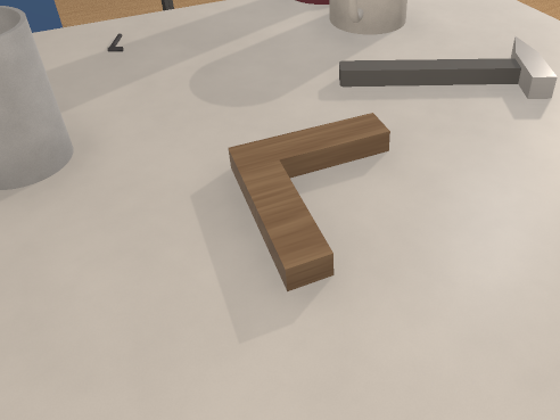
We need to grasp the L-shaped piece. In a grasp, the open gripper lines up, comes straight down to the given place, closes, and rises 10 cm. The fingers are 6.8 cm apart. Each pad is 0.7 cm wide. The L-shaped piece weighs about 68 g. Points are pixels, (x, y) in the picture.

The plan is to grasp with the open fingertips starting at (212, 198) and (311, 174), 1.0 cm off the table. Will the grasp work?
Yes.
